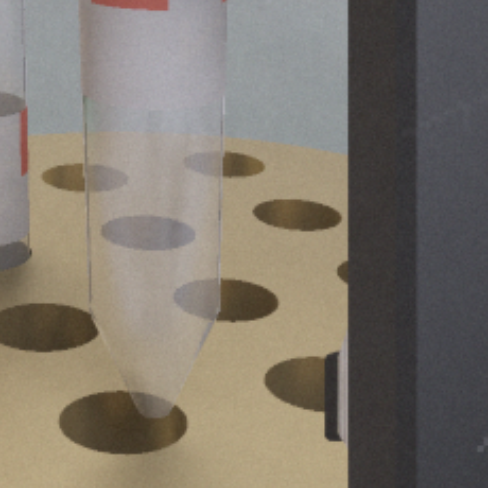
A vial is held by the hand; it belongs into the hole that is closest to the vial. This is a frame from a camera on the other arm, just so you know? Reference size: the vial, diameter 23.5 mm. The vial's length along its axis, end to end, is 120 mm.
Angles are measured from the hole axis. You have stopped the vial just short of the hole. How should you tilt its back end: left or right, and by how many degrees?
Right, 2°
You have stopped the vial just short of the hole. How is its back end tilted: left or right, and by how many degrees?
Left, 2°
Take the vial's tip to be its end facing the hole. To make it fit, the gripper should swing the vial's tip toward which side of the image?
Left
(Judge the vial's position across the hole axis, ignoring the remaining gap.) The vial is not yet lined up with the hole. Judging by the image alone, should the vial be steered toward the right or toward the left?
Toward the left
